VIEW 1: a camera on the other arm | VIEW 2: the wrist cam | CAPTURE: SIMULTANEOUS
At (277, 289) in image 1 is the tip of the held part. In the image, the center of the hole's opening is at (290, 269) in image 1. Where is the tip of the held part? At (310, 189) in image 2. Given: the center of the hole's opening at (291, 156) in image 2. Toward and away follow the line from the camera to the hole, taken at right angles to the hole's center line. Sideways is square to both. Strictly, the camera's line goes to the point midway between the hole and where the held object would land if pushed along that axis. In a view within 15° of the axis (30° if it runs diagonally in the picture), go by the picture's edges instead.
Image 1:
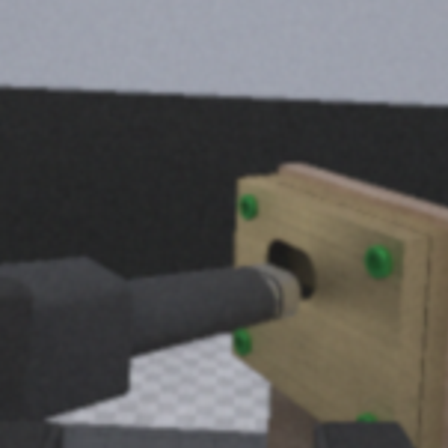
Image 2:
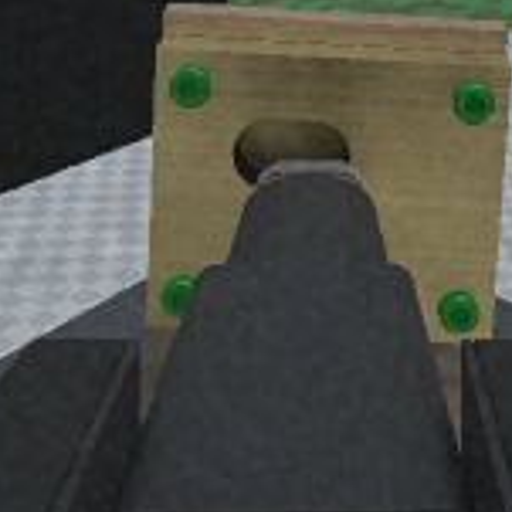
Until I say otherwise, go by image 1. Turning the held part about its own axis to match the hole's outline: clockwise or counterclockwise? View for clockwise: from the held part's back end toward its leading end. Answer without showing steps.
clockwise
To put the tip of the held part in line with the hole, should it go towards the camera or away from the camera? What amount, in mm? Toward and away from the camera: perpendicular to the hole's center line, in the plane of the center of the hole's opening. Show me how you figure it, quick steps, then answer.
Image 1: leading end at (277, 289), hole at (290, 269)
Image 2: leading end at (310, 189), hole at (291, 156)
Let g be the gap along the axis, d the offset away from image 1's camera, and s the offset downward in image 1
s ≈ 3.5 mm
In image 1 it looks 3.5 mm out along the axis: 0.79 g + 0.61 d - 0.01 s = 3.5
In image 2 it looks 3.4 mm across the axis (right is positive): -0.86 d + 0.51 s = 3.4
Solving: g = 5.9 mm, d = -1.9 mm
Answer: away, 1.9 mm
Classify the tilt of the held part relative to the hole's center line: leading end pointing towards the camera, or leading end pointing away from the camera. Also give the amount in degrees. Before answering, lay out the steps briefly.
If it were straight, the held part would be seen about 54° from end-on
It's seen about 52° from end-on
Its back end leans 54 - 52 = 2° towards the camera, so its leading end points away from the camera
Answer: away, 2°
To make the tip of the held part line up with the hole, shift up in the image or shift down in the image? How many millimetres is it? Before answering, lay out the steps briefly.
Leading end at (277, 289), hole at (290, 269)
Gap along the axis ≈ 5.9 mm
Pushed straight in, it lands at (298, 284)
Its miss has a component of 16.8 px down in the image
Scale that way ≈ 4.79 px/mm
Offset = 16.8 / 4.79 = 3.5 mm
Answer: up, 3.5 mm
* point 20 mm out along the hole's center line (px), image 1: (214, 284)
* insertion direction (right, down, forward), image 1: [0.83, 0.00, 0.55]
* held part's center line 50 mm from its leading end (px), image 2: (302, 417)
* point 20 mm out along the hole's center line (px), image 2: (282, 218)
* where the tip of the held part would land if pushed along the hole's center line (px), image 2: (311, 172)
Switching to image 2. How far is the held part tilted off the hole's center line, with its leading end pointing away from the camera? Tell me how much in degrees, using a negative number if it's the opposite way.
+2
